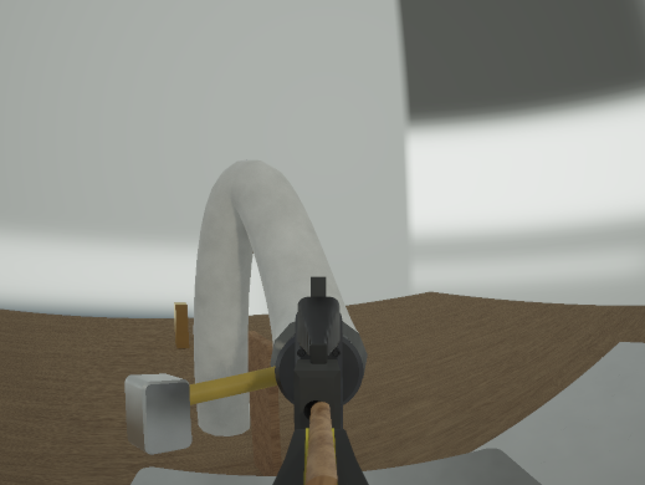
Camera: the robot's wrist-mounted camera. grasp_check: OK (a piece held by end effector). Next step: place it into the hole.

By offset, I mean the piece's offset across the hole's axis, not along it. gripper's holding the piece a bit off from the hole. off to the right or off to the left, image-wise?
to the right
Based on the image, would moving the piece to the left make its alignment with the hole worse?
No
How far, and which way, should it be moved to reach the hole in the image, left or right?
2.2 mm left
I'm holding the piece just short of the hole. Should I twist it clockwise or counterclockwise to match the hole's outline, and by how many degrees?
Counterclockwise, 11 degrees.
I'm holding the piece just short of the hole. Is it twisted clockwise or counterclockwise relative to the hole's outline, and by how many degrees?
Clockwise, 11 degrees.
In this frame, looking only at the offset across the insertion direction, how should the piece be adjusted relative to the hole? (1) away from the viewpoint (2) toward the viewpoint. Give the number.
1
